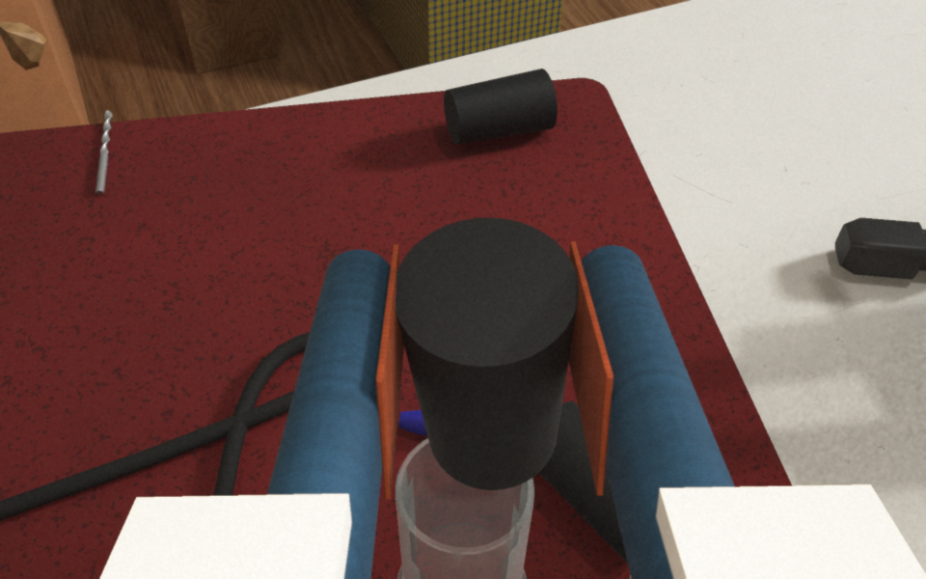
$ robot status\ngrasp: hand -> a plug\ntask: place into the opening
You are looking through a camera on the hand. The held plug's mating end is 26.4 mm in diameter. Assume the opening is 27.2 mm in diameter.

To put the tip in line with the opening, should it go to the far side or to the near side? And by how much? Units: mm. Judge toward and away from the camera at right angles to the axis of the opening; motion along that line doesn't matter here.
Far side, 1 mm
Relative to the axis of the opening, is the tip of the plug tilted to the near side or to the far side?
Far side
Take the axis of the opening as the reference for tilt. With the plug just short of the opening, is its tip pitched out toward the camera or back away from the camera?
Back away from the camera
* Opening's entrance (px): (464, 487)
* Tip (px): (492, 429)
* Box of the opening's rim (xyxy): [401, 432, 528, 547]
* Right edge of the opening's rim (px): (528, 491)
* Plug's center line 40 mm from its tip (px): (486, 309)
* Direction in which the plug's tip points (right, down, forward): [0.05, 0.60, 0.80]
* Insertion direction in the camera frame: [-0.01, 0.66, 0.75]
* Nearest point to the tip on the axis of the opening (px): (466, 425)
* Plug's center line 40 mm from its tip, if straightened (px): (502, 294)
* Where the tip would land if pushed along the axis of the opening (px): (488, 491)
